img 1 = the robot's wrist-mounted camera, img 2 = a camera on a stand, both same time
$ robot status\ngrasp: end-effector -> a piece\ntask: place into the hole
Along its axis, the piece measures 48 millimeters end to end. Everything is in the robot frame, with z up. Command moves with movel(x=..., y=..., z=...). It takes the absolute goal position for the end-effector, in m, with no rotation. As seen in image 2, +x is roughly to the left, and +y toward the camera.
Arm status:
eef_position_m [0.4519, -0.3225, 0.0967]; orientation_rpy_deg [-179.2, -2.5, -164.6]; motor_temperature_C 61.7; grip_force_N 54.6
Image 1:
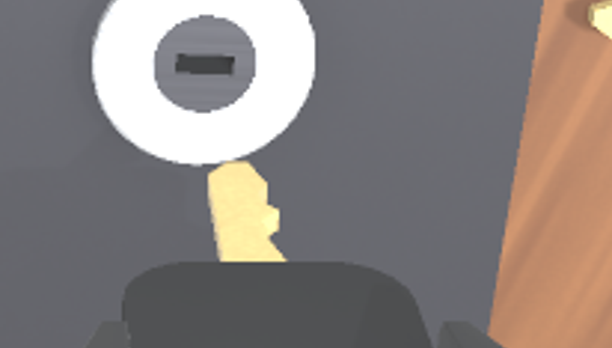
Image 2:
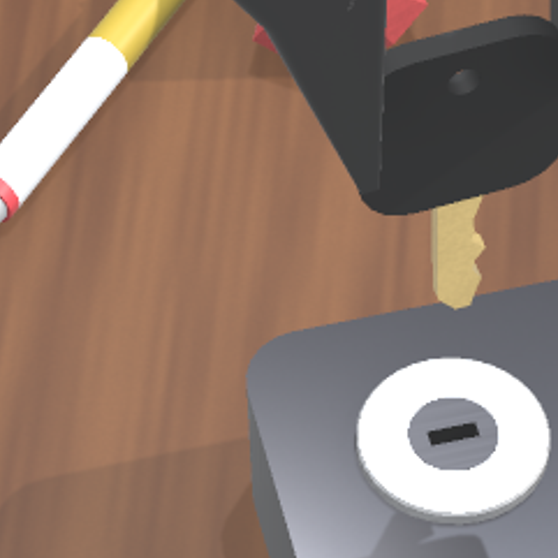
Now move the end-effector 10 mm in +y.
movel(x=0.4519, y=-0.3125, z=0.0967)
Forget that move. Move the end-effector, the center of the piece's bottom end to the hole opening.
movel(x=0.4518, y=-0.3225, z=0.0676)
